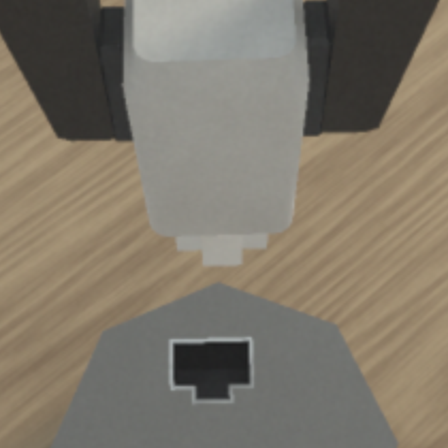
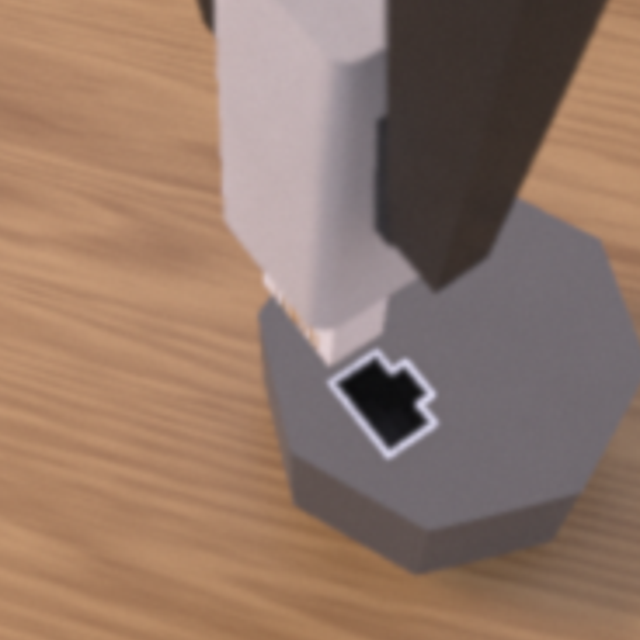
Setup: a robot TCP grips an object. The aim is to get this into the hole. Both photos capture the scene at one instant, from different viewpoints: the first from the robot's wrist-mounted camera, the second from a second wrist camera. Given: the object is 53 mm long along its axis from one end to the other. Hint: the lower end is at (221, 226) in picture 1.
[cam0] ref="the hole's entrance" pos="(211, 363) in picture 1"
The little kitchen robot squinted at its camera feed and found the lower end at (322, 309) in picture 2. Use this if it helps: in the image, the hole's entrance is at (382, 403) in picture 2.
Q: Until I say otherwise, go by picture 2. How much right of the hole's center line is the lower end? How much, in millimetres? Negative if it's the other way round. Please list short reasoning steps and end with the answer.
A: Lower end at (322, 309), hole at (382, 403)
Gap along the axis ≈ 34.0 mm
Pushed straight in, it lands at (321, 424)
Its miss has a component of 59.8 px left
Scale that way ≈ 7.87 px/mm
Offset = 59.8 / 7.87 = 7.6 mm
Answer: -7.6
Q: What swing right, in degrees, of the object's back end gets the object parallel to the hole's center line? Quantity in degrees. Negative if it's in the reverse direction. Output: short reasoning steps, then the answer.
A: Lower end at (322, 309)
30 mm back along its center line: (335, 150)
If it were straight, that would be at (324, 156)
The difference has a component of 10.6 px right
At about 11.76 px/mm, that's 10.6 / 11.76 = 0.9 mm
Its back end leans asin(0.9 / 30) = 2° that way, so its lower end points left
Answer: -2
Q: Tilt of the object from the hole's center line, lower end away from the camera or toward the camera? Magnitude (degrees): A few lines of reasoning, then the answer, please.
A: If it were straight, the object would be seen about 26° from end-on
It's seen about 27° from end-on
Its back end leans 27 - 26 = 1° away from the camera, so its lower end points toward the camera
Answer: Toward, 1°
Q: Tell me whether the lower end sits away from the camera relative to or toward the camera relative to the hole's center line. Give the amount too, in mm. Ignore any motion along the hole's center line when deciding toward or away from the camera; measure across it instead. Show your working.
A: Picture 2: lower end at (322, 309), hole at (382, 403)
Picture 1: lower end at (221, 226), hole at (211, 363)
Let g be the gap along the axis, d the offset away from picture 2's camera, and s the offset to the right in picture 2
s ≈ -7.6 mm
In picture 2 it looks 9.0 mm out along the axis: 0.37 g + 0.93 d + 0.05 s = 9.0
In picture 1 it looks 17.4 mm out along the axis: 0.29 g - 0.65 d - 0.7 s = 17.4
Solving: g = 34.0 mm, d = -3.4 mm
Answer: Toward, 3.4 mm
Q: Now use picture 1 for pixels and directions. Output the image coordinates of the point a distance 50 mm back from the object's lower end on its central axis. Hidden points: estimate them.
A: (213, 21)
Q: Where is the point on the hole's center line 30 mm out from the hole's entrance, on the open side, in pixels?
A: (206, 295)
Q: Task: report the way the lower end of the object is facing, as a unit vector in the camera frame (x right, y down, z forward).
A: [0.03, 0.47, 0.88]
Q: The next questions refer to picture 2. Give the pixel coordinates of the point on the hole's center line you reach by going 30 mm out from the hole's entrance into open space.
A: (395, 300)
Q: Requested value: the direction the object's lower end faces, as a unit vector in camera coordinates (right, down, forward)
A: [-0.03, 0.57, 0.82]
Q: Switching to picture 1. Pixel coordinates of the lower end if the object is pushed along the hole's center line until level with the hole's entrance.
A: (224, 313)
